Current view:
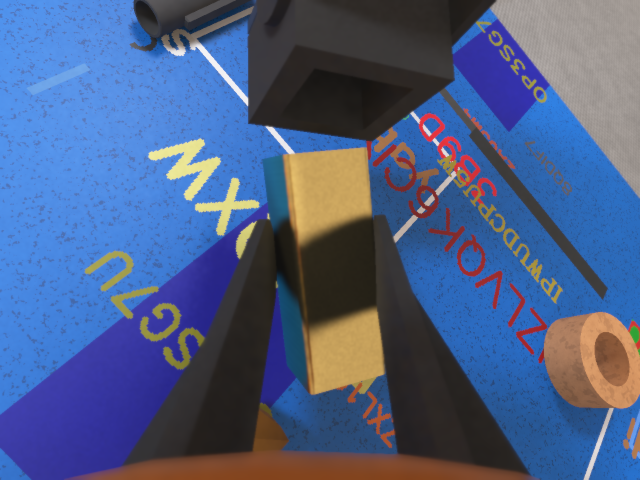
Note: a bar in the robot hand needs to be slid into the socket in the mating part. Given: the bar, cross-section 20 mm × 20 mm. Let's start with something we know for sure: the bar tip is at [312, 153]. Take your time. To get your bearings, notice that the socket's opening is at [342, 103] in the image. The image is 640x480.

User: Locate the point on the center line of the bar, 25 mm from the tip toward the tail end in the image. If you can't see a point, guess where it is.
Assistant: [322, 257]

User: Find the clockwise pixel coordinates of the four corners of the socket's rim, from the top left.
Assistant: [314, 68], [414, 88], [363, 130], [278, 117]

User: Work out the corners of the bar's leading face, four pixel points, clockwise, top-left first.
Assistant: [260, 159], [283, 154], [369, 146], [334, 152]

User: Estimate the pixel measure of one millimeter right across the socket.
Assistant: 4.9

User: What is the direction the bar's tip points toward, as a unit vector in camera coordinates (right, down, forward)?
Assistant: [-0.10, -0.98, -0.16]

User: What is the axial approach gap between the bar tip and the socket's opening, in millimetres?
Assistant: 4.5

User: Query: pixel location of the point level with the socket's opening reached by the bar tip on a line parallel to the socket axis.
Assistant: [311, 135]

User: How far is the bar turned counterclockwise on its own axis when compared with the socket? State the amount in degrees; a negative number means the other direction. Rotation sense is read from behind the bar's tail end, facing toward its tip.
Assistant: 3.0

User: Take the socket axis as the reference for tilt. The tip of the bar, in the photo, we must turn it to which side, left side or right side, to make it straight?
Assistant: right

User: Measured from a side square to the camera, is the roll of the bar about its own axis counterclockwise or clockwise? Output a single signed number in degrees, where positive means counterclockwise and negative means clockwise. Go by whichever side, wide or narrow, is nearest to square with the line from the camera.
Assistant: -20.1

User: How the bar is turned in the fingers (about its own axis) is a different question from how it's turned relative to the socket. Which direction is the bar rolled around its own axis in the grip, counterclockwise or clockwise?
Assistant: clockwise

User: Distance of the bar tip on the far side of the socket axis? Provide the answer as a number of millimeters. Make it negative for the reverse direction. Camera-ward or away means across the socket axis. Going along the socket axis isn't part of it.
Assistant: 15.5

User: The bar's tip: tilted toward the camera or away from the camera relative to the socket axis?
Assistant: toward

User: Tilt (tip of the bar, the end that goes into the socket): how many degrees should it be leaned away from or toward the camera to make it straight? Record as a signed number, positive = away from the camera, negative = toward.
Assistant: 18.9°
